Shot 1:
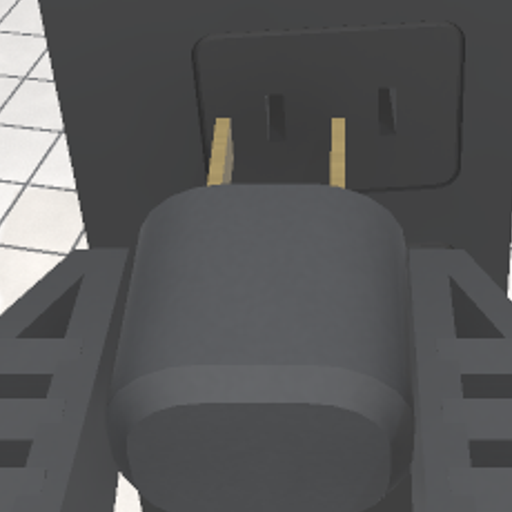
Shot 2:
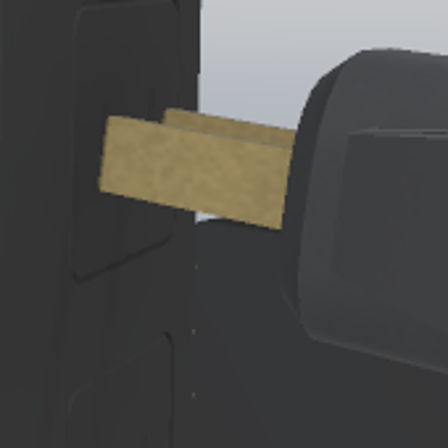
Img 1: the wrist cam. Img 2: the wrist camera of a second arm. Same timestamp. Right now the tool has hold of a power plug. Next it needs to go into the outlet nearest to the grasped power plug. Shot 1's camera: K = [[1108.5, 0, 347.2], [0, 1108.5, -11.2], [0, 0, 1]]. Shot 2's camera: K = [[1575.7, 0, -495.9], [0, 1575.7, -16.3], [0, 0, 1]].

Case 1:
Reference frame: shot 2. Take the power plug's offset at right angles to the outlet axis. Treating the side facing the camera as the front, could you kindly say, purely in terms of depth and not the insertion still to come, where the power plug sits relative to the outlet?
In front of it

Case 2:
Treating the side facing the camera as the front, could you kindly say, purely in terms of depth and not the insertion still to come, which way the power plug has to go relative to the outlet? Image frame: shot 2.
Toward the back

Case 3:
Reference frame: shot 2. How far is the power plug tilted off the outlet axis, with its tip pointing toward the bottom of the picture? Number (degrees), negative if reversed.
-6

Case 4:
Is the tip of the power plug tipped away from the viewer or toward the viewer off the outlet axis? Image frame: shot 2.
away

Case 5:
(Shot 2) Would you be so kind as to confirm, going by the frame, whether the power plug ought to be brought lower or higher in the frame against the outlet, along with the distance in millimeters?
Higher, 1.4 mm

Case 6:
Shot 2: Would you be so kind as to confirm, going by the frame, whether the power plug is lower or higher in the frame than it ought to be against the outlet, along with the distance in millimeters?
Lower, 1.4 mm

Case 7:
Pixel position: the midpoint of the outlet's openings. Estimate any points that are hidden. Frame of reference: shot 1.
[331, 115]

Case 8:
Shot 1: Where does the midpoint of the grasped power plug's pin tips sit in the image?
[281, 135]

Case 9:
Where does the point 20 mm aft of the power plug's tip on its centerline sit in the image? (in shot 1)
[272, 281]

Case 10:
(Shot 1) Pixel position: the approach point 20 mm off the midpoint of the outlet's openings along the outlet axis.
[342, 241]

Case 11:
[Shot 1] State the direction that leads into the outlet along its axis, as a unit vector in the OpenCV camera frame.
[-0.07, -0.52, 0.85]

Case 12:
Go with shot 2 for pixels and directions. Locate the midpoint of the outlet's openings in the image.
[129, 130]

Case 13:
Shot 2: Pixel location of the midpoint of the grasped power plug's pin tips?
[133, 147]

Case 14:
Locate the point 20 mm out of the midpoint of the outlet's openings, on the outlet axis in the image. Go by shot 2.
[376, 150]

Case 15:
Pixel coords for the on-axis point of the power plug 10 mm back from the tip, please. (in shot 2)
[253, 170]

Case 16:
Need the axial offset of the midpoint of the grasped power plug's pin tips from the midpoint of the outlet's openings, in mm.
2.2

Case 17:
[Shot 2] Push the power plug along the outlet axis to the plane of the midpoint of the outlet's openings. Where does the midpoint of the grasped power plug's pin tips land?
[107, 144]

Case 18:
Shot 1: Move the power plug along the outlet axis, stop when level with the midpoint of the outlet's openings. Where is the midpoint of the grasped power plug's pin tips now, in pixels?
[281, 123]
